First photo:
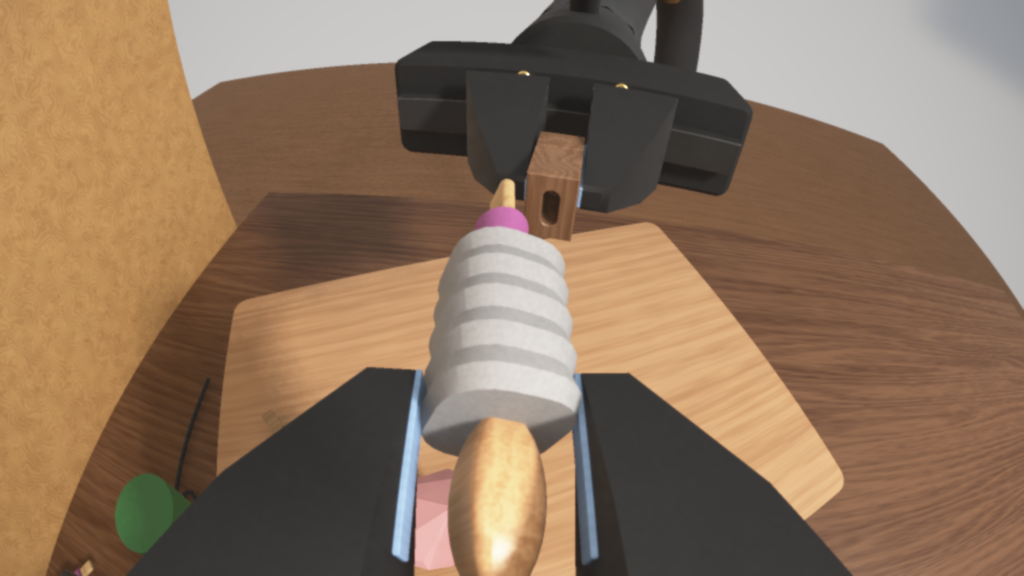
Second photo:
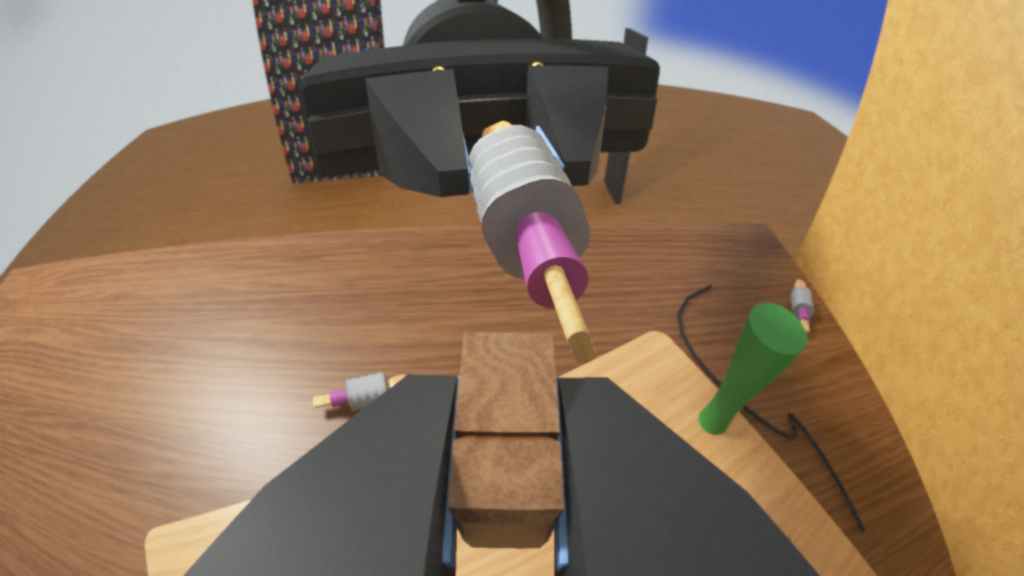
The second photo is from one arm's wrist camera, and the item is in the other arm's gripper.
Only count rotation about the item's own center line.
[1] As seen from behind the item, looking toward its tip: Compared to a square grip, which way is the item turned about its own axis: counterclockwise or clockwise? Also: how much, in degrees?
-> clockwise, 22°
